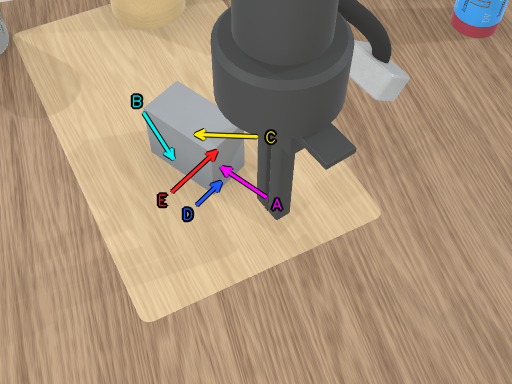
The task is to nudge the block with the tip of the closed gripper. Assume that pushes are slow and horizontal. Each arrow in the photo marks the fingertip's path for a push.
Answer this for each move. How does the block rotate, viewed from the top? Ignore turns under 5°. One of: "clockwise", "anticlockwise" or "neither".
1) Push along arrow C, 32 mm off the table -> clockwise
